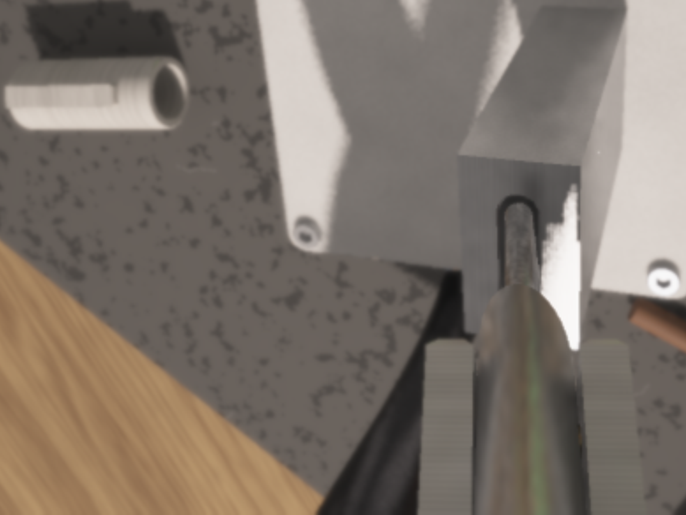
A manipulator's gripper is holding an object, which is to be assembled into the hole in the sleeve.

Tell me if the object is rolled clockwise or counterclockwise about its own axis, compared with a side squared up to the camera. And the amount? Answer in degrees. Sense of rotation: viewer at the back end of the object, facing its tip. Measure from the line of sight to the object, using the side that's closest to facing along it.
counterclockwise, 4.7°
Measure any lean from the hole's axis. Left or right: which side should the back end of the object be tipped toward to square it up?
Left
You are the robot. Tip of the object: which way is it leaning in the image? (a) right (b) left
b
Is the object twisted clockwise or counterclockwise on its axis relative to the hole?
counterclockwise
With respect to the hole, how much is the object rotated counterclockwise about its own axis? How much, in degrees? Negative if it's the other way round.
4.7
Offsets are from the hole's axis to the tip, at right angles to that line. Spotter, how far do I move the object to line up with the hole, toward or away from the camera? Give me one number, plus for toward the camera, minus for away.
-3 mm
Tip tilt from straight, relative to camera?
3.2° toward the camera.
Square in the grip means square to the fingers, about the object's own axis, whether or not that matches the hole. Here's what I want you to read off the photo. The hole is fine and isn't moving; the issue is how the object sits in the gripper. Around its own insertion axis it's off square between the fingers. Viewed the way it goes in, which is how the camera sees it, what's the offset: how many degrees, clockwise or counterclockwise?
4.7 degrees counterclockwise
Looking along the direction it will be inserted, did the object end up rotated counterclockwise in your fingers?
Yes
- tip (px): (523, 249)
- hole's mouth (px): (519, 254)
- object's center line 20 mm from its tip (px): (527, 380)
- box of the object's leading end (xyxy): [504, 203, 541, 293]
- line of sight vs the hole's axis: 36.2°
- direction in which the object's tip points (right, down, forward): [0.07, -0.52, 0.85]
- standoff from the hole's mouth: 3 mm
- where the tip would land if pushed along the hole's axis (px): (528, 236)
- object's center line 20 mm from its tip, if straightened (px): (484, 359)
